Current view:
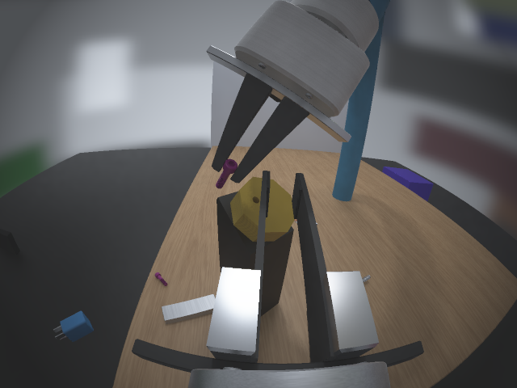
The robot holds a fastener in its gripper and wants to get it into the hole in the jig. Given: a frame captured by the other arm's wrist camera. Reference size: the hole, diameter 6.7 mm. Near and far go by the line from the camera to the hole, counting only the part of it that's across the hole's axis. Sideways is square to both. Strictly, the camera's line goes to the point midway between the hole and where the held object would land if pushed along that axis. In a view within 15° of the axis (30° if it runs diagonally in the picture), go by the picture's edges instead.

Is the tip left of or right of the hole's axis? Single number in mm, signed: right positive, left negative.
-31.5
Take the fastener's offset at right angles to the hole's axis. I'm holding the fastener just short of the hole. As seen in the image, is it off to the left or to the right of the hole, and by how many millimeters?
To the left, 31.5 mm
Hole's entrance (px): (255, 199)
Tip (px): (219, 185)
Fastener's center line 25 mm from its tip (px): (229, 166)
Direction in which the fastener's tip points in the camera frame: [-0.45, 0.50, 0.74]
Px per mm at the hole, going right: 1.2
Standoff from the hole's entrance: 4.0 mm
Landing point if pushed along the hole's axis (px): (217, 188)
